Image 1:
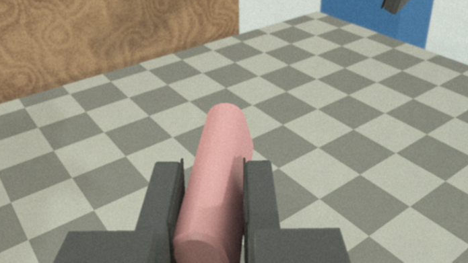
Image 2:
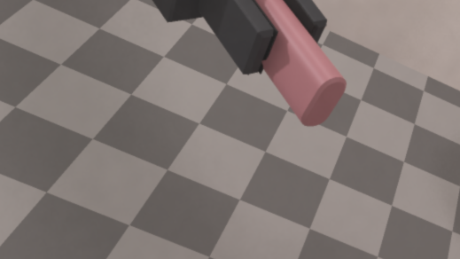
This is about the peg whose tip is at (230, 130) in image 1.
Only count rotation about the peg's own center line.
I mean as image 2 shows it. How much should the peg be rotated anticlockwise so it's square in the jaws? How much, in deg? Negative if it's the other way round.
15
